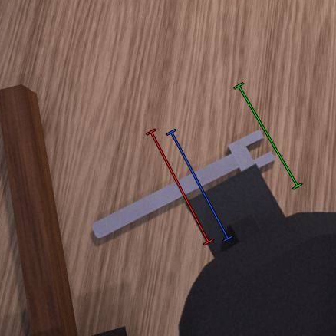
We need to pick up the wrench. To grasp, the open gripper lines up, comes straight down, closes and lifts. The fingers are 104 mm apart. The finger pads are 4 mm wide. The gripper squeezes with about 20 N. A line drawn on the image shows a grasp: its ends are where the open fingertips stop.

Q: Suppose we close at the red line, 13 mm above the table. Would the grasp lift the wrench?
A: No.
